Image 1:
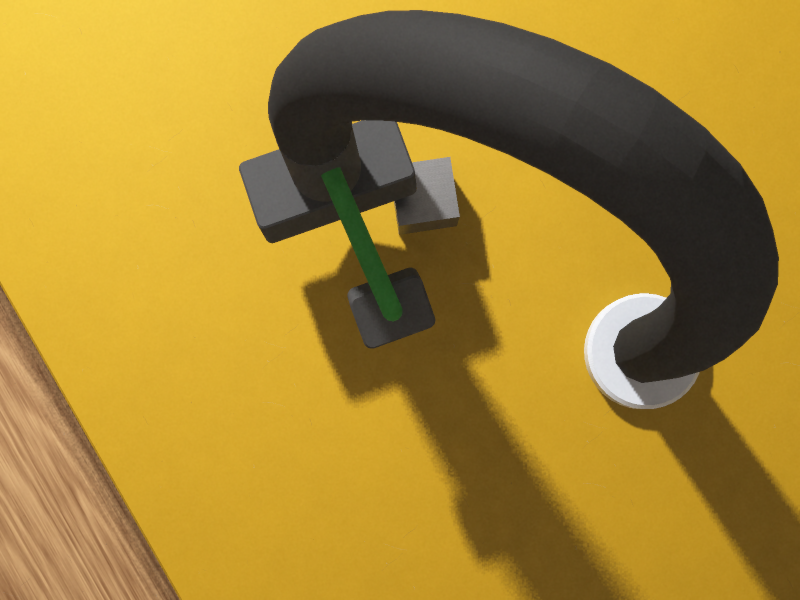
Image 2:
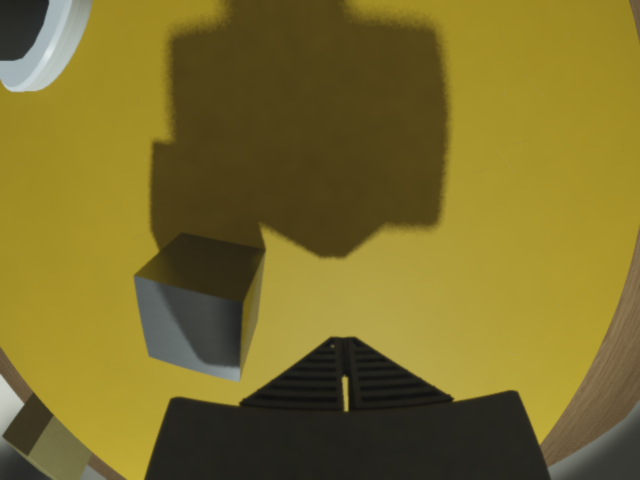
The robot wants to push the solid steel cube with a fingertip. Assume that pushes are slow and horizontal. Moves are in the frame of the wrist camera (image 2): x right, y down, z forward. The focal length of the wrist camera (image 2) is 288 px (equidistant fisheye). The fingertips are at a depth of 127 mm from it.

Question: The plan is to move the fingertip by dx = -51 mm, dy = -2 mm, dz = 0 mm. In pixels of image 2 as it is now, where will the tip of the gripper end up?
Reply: (234, 334)

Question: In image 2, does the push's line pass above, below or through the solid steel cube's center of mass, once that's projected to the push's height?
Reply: Below it

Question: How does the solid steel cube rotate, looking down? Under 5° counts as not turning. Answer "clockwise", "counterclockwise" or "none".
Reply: clockwise
